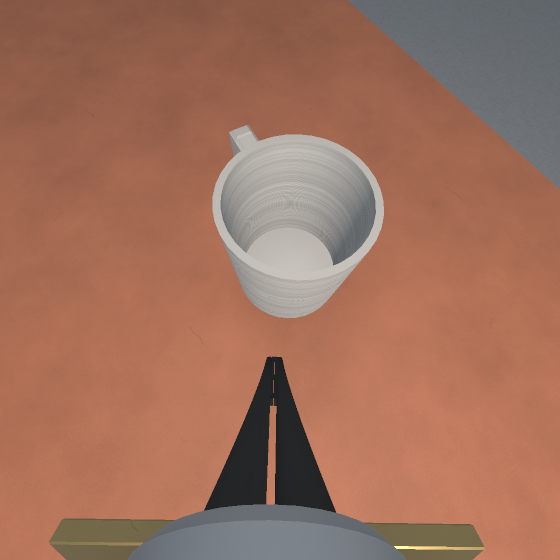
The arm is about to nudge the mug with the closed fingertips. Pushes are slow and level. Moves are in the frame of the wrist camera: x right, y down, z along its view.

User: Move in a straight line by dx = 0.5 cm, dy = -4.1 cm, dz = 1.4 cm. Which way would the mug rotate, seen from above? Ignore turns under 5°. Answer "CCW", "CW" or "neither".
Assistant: neither

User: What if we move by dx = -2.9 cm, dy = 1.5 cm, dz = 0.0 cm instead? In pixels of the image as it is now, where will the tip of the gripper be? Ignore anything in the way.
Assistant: (228, 383)

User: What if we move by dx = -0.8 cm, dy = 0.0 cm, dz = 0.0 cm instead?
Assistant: (262, 359)

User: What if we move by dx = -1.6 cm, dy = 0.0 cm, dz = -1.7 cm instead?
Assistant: (244, 369)

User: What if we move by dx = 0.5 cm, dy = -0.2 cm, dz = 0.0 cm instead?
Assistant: (282, 356)

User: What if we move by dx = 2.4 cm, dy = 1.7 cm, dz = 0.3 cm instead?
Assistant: (312, 384)

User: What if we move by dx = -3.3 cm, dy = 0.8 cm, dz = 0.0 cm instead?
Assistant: (221, 371)
